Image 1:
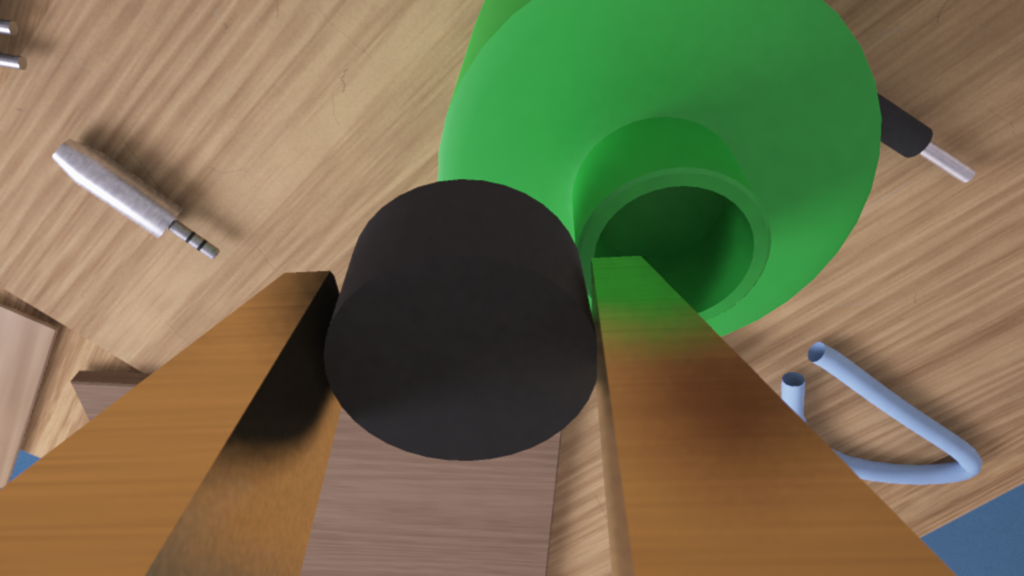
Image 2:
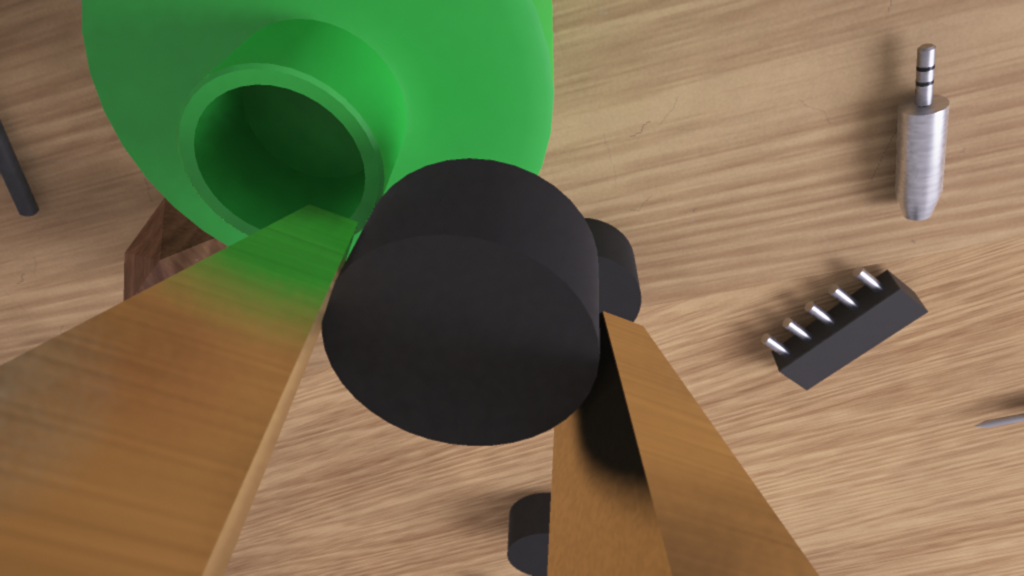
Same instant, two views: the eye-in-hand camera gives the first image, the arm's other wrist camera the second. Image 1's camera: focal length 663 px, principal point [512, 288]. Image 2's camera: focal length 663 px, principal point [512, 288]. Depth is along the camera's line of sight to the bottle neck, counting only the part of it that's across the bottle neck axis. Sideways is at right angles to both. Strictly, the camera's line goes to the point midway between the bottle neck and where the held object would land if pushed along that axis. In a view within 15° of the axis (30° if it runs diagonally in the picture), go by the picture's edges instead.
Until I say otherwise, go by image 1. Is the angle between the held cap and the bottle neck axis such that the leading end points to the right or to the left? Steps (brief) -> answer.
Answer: Leading end at [467, 282]
10 mm back along its center line: [465, 328]
If it were straight, that would be at [460, 328]
The difference has a component of 4.9 px to the right
At about 7.86 px/mm, that's 4.9 / 7.86 = 0.6 mm
Its rear end leans asin(0.6 / 10) = 3° that way, so its leading end points to the left
So: left
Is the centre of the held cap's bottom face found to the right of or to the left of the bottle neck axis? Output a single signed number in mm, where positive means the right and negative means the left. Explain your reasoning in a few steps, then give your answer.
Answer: Leading end at [467, 282], bottle neck at [673, 257]
Gap along the axis ≈ 4.7 mm
Pushed straight on, it lands at [470, 263]
Its miss has a component of 202.7 px to the left
Scale that way ≈ 7.05 px/mm
Offset = 202.7 / 7.05 = 28.8 mm
So: -28.8
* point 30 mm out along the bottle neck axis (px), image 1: [719, 413]
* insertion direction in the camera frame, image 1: [0.04, -0.58, 0.81]
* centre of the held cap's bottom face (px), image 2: [480, 265]
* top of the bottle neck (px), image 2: [280, 167]
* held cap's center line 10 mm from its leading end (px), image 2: [469, 311]
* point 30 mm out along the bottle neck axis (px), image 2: [181, 315]
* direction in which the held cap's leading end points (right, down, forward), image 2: [0.10, -0.59, 0.80]
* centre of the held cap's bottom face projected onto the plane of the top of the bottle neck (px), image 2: [482, 245]
